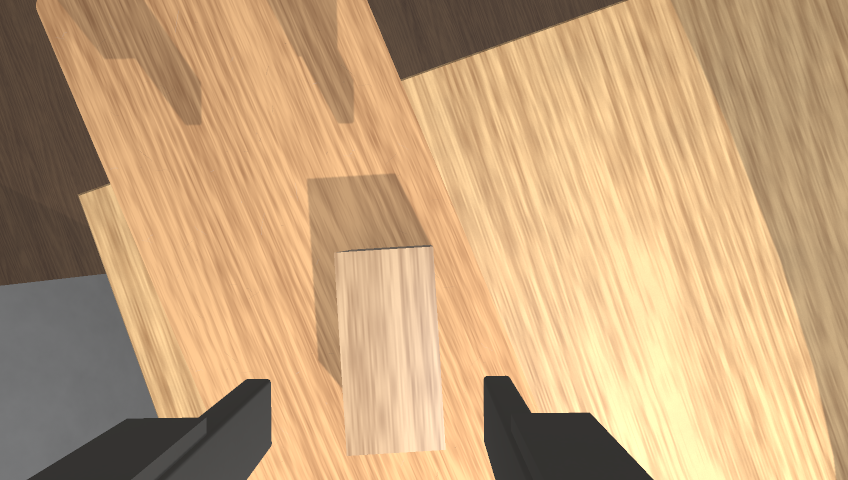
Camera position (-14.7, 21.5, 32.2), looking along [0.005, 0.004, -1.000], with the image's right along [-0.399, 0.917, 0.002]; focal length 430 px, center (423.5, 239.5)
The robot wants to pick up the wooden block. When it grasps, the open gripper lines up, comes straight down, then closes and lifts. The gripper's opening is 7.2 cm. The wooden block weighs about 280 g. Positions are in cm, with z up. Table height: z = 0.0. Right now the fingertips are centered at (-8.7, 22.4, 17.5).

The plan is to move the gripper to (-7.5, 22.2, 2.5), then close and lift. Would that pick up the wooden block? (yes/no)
yes
